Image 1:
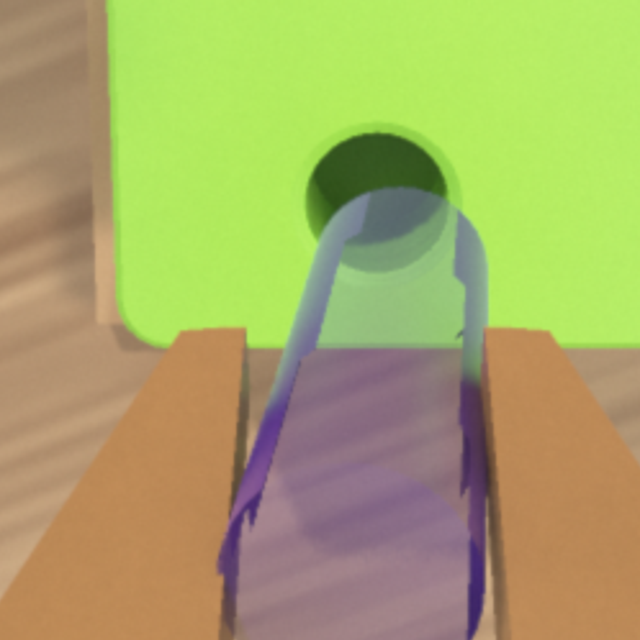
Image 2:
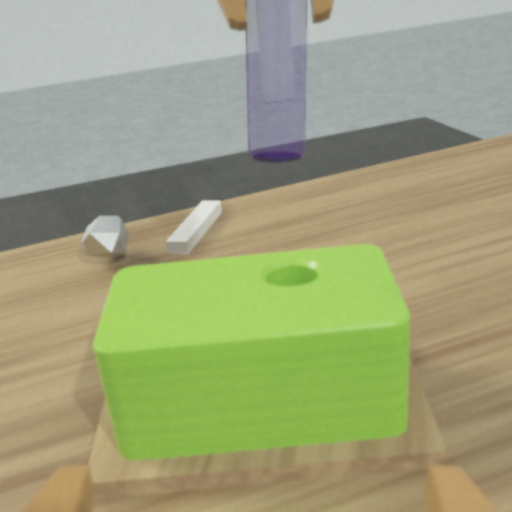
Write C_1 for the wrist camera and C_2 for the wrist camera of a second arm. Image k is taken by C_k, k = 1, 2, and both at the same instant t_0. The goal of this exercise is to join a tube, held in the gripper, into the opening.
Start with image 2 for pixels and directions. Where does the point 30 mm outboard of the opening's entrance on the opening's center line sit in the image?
(282, 148)
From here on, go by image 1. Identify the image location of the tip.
(401, 266)
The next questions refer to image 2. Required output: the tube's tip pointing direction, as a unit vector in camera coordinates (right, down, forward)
[0.02, 0.88, 0.48]
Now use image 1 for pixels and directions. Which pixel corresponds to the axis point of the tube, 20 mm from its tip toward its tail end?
(384, 374)
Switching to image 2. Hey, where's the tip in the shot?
(276, 156)
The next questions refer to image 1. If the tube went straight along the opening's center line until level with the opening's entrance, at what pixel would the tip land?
(394, 180)
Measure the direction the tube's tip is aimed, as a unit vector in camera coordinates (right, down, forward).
[0.07, -0.25, 0.96]
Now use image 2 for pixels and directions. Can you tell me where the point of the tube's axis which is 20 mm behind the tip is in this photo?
(276, 58)
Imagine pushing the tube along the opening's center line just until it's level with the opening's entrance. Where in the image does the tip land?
(285, 277)
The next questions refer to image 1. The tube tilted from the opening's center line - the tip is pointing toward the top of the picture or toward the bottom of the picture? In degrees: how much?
4 degrees up
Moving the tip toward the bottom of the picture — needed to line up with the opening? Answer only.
Yes
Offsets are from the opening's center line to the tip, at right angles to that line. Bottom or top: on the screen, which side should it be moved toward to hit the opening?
bottom
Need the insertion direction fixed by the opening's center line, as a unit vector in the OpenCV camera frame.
[0.00, -0.18, 0.98]
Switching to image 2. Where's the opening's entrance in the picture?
(291, 272)
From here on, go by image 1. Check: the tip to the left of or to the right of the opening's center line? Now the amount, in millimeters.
1.6 mm right
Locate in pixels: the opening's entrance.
(376, 206)
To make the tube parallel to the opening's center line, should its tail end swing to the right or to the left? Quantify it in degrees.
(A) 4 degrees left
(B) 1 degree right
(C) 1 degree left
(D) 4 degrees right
D
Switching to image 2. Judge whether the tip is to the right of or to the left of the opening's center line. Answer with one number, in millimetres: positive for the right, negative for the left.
-1.5
